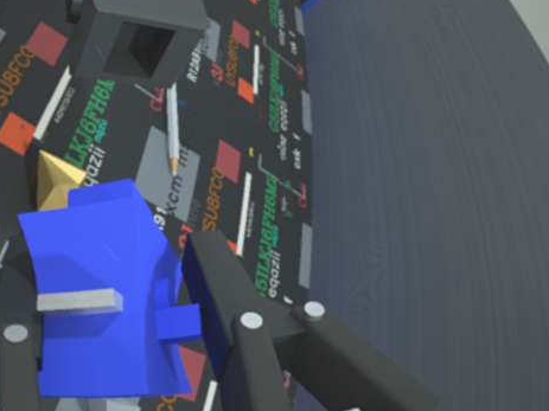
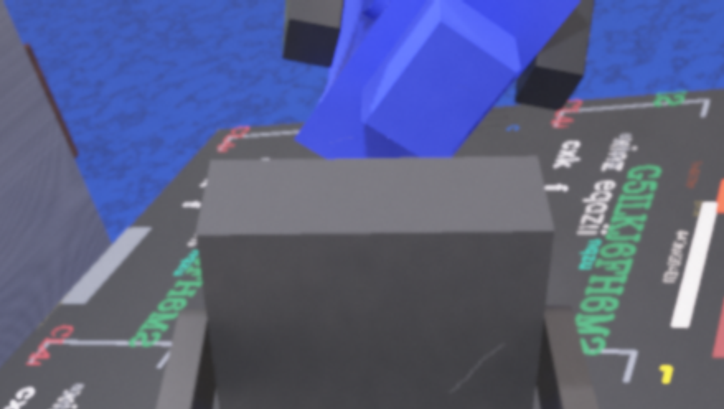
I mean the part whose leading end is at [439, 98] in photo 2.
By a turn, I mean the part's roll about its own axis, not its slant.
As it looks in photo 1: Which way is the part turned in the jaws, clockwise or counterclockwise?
counterclockwise
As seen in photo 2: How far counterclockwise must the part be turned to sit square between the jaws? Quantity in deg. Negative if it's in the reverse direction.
23
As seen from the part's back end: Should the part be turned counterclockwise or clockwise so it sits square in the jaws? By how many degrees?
23° clockwise
